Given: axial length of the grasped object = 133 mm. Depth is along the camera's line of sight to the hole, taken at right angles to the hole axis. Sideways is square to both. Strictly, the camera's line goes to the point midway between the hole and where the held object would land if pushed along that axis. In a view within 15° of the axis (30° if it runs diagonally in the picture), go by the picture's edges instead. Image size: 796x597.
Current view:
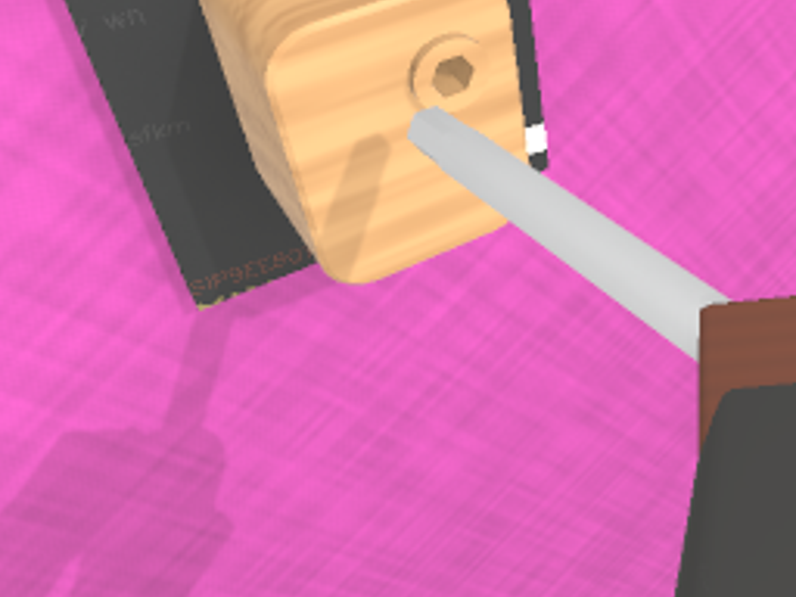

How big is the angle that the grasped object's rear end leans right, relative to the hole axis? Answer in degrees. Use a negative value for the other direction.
8

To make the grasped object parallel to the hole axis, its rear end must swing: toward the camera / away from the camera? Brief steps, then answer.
If it were straight, the grasped object would be seen about 40° from end-on
It's seen about 32° from end-on
Its rear end leans 40 - 32 = 8° toward the camera, so its tip points away from the camera
Answer: Away

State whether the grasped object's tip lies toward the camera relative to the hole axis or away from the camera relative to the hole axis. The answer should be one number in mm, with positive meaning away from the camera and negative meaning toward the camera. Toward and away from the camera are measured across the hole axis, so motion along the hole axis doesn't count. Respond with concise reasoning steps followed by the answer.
Tip at [428, 128], hole at [452, 76]
Gap along the axis ≈ 11.5 mm
Pushed straight in, it lands at [395, 90]
Its miss has a component of 27.5 px toward the camera
Scale that way ≈ 5.38 px/mm
Offset = 27.5 / 5.38 = 5.1 mm
Answer: -5.1
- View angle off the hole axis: 39°
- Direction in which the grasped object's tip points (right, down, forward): [-0.61, -0.40, 0.69]
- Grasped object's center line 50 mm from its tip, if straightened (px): [609, 338]
